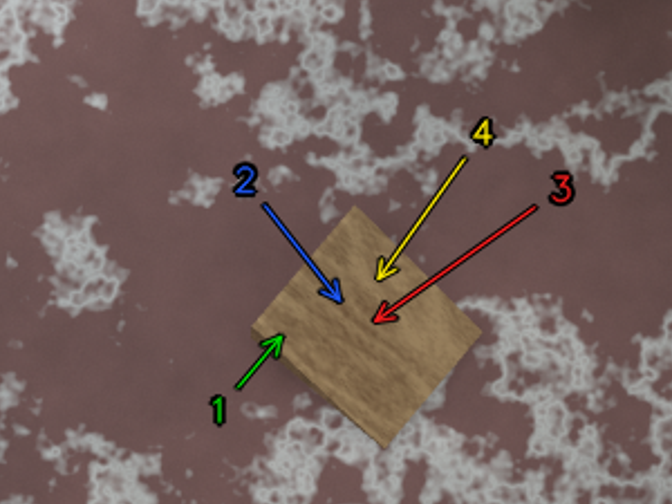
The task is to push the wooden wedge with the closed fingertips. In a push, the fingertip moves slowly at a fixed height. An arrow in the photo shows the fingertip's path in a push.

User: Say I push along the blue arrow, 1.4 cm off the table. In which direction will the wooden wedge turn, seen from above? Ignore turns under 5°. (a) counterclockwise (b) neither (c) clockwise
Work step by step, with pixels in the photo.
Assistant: The push goes from (264, 205) to (339, 300).
In the photo, it goes mostly down.
The center of mass is at (350, 316).
The push's line passes through the center of mass.
Pushing down, through the center of mass, slides it with almost no turn.
Answer: b
